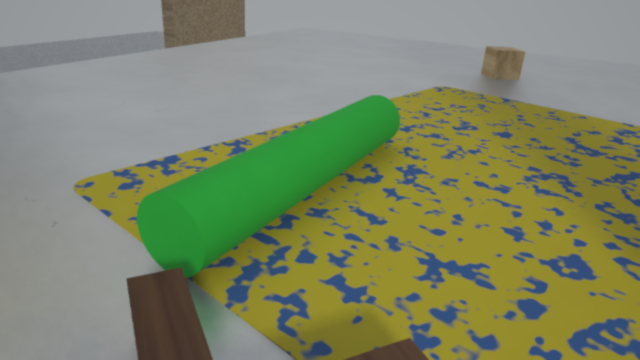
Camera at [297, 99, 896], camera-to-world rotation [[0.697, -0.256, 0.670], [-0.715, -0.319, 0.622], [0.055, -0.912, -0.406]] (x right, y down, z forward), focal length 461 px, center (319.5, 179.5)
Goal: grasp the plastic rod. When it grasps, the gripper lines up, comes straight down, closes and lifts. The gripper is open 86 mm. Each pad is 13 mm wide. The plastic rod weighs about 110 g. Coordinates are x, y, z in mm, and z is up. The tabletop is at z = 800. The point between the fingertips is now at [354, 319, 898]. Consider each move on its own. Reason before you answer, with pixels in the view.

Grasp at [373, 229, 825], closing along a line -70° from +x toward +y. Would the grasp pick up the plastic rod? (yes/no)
Open fingertips: [105, 165] and [308, 221]
Their height above the table: 25 mm
Way in: clear.
The fingers overlap it by 5 mm from their tips.
They meet a corner or a slope.
That's too steep for friction to hold.
Answer: no

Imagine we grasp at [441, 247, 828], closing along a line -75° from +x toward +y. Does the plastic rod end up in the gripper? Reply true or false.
Open fingertips: [228, 116] and [386, 153]
Their height above the table: 28 mm
Way in: clear.
The fingers overlap it by 3 mm from their tips.
They meet a corner or a slope.
That's too steep for friction to hold.
Answer: false

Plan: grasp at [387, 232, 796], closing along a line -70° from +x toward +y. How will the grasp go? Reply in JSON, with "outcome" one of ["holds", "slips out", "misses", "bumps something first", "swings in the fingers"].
Open fingertips: [143, 218] and [325, 275]
Their height above the table: -4 mm
Way in: a finger hits the table at [151, 203].
Answer: {"outcome": "bumps something first"}
